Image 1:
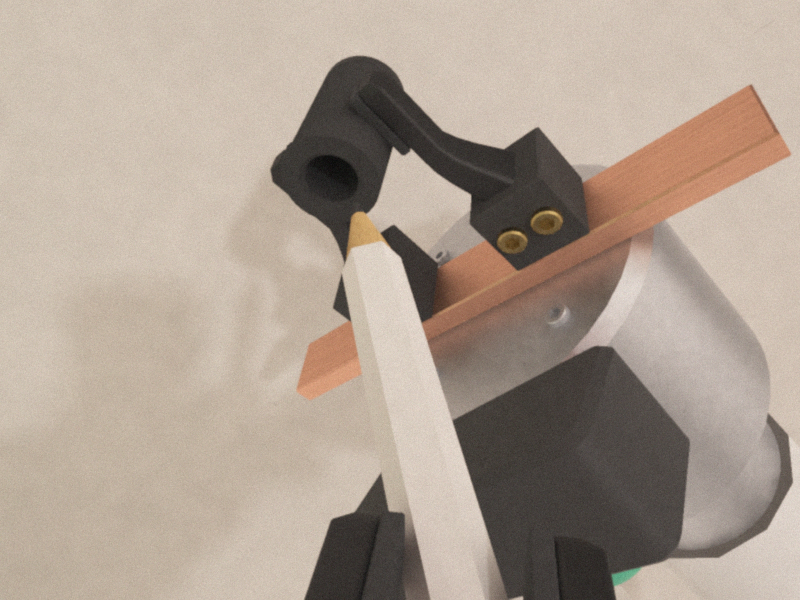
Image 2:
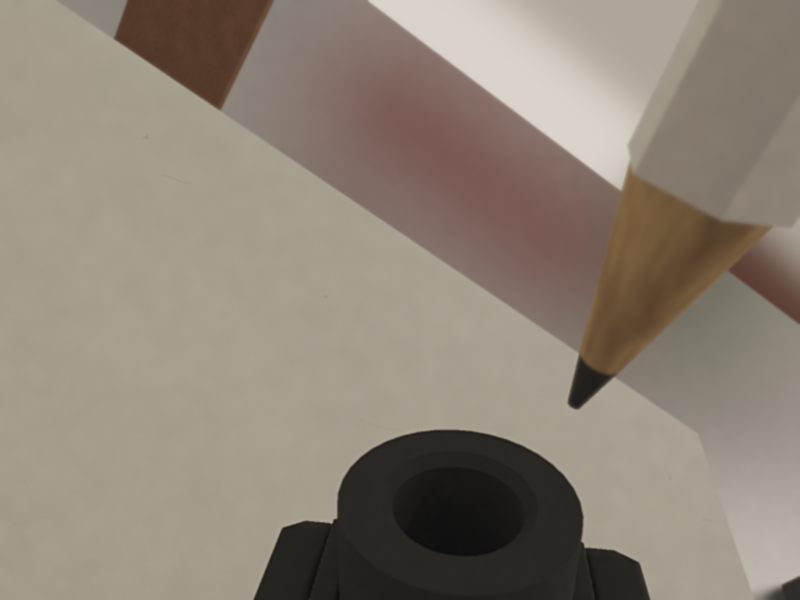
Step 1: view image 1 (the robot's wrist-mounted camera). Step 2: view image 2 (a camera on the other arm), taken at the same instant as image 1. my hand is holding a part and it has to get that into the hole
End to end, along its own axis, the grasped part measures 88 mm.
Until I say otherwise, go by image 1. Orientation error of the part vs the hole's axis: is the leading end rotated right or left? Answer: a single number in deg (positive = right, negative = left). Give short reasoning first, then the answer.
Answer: Leading end at [356, 205]
50 mm back along its center line: [419, 454]
If it were straight, that would be at [270, 467]
The difference has a component of 132.3 px right
At about 8.92 px/mm, that's 132.3 / 8.92 = 14.8 mm
Its back end leans asin(14.8 / 50) = 17° that way, so its leading end points left
Answer: -17
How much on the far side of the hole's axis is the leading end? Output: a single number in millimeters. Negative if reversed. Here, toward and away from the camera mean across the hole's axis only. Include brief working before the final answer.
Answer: Image 1: leading end at [356, 205], hole at [330, 181]
Image 2: leading end at [573, 404], hole at [458, 497]
Let g be the gap along the axis, d the offset away from image 1's camera, and s the offset to the right in image 1
s ≈ 5.6 mm
In image 1 it looks 1.9 mm out along the axis: 0.6 g + 0.8 d - 0.03 s = 1.9
In image 2 it looks 6.5 mm out along the axis: 0.78 g - 0.29 d - 0.56 s = 6.5
Solving: g = 10.4 mm, d = -5.2 mm
Answer: -5.2
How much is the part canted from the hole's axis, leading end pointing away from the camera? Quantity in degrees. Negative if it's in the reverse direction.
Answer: 9
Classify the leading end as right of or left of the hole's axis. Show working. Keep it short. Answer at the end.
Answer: Leading end at [356, 205], hole at [330, 181]
Gap along the axis ≈ 10.5 mm
Pushed straight in, it lands at [367, 171]
Its miss has a component of 31.0 px right
Scale that way ≈ 5.53 px/mm
Offset = 31.0 / 5.53 = 5.6 mm
Answer: Right
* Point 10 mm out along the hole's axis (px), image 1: [317, 213]
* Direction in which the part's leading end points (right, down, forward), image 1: [-0.19, -0.66, 0.73]
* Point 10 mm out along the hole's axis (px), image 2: [465, 383]
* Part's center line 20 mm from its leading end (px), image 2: [745, 113]
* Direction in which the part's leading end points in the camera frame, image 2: [-0.25, 0.79, 0.56]
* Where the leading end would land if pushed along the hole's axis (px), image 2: [556, 531]
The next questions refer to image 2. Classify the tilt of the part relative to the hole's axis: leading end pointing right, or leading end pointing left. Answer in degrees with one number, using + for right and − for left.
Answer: -16
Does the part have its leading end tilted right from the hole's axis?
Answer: No
